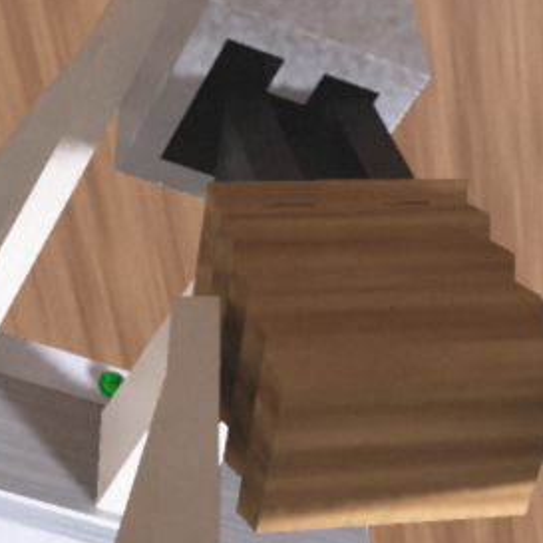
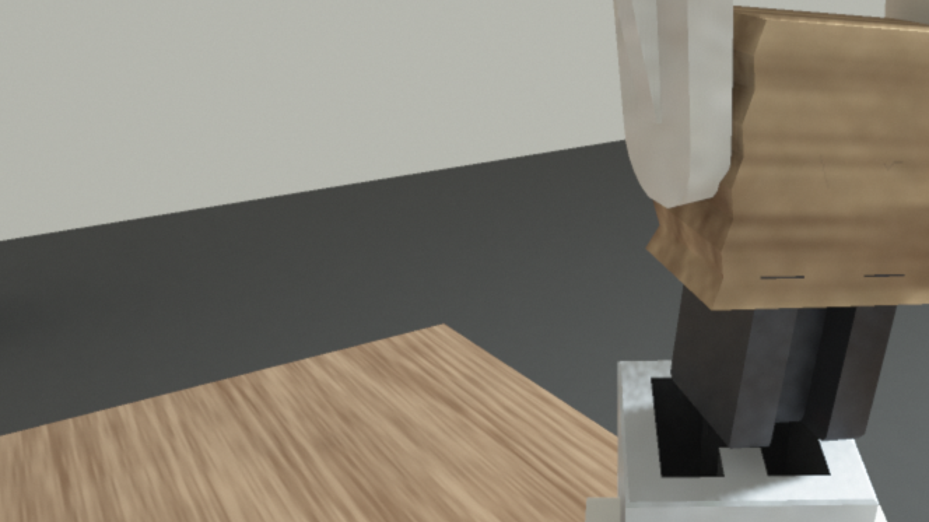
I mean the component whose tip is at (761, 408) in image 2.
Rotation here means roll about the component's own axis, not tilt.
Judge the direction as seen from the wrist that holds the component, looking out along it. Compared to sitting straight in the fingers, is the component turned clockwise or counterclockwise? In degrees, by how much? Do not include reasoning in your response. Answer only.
Clockwise, 7 degrees
